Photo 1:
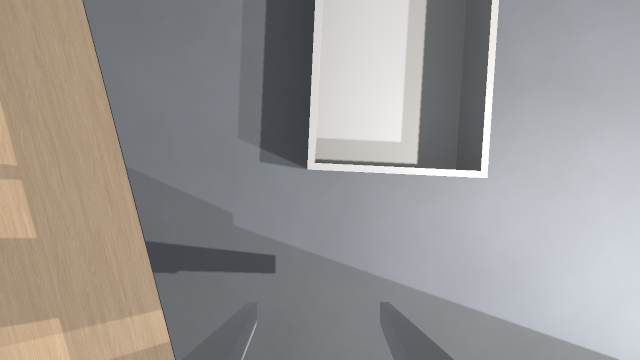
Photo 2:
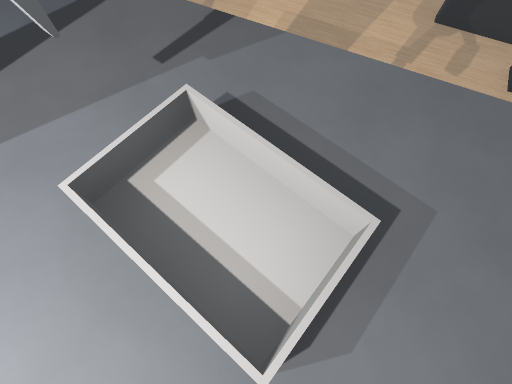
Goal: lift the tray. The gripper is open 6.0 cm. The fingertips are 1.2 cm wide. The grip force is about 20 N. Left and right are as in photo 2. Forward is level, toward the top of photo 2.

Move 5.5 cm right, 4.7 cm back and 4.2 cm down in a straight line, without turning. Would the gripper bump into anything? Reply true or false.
true
